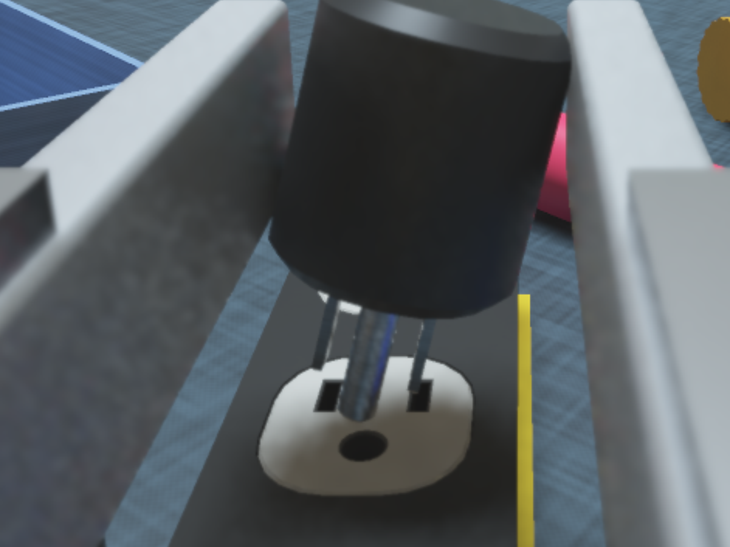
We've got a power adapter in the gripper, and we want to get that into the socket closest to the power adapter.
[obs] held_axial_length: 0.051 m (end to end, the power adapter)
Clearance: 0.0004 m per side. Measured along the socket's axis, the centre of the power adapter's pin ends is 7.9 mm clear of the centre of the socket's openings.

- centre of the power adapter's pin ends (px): [362, 390]
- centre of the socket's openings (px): [369, 417]
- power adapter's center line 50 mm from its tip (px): [452, 13]
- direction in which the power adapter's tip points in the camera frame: [-0.24, 0.95, 0.18]
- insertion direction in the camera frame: [0.00, 0.95, 0.31]
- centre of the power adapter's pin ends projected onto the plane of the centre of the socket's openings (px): [365, 442]
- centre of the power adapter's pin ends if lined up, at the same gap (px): [367, 367]

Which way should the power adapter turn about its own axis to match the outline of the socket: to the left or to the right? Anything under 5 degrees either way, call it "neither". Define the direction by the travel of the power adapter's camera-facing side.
neither

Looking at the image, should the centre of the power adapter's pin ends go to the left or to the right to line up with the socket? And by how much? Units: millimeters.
right, 0.8 mm

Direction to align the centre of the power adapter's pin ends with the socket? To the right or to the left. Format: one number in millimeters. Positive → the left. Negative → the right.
-0.8

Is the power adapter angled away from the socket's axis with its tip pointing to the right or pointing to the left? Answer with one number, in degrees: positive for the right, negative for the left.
-15

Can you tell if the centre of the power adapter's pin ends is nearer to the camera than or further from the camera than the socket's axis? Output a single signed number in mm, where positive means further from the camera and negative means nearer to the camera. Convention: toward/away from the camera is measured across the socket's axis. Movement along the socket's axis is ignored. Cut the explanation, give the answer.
-5.2

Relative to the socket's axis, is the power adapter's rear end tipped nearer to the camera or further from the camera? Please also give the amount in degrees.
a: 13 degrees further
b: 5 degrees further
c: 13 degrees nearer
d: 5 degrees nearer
b

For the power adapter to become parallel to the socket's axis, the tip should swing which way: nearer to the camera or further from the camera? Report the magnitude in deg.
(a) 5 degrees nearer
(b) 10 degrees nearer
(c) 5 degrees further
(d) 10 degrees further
c
